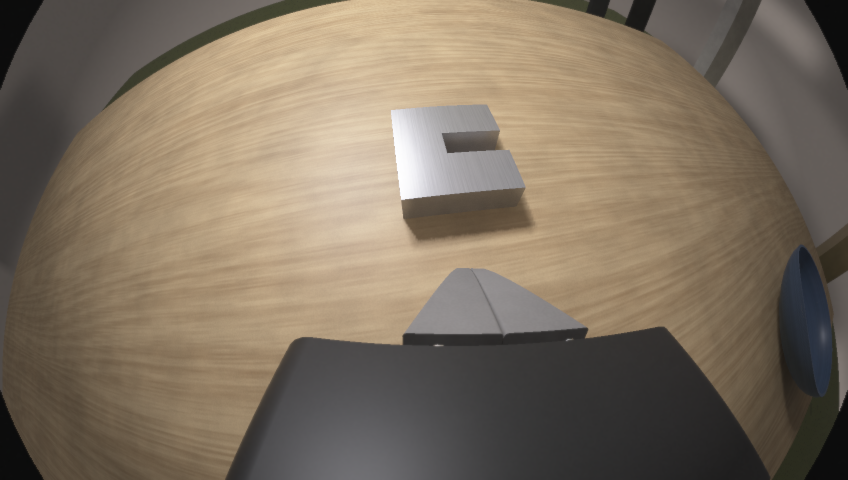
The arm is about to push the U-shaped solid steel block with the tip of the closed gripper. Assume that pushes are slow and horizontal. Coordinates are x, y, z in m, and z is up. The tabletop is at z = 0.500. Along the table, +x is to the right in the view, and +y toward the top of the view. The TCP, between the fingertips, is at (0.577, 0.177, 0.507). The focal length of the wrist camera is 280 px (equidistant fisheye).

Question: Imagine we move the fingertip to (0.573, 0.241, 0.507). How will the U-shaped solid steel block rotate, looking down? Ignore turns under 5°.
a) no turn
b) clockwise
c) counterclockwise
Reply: a
